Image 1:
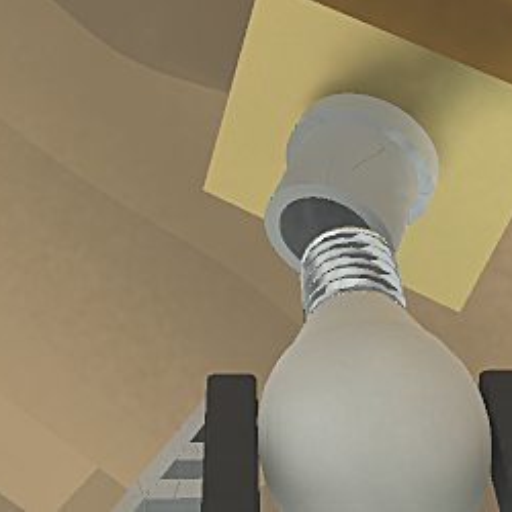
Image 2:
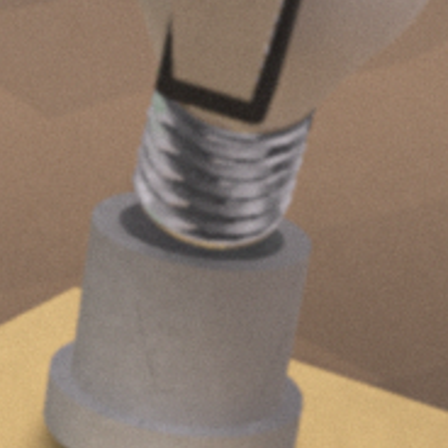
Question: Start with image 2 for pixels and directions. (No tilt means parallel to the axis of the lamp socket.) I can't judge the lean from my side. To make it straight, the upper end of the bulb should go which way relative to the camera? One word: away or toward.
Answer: away
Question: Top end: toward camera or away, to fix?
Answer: away
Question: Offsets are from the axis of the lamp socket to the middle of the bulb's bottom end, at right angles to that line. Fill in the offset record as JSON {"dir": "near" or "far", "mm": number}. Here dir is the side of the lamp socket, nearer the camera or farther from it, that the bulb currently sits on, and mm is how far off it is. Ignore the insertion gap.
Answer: {"dir": "near", "mm": 5}
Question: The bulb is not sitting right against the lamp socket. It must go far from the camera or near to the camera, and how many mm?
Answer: Far from the camera, by 5 mm.
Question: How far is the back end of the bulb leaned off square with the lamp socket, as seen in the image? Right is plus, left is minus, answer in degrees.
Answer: 4°
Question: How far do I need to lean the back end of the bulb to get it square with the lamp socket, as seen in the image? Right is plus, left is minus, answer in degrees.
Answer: -4°
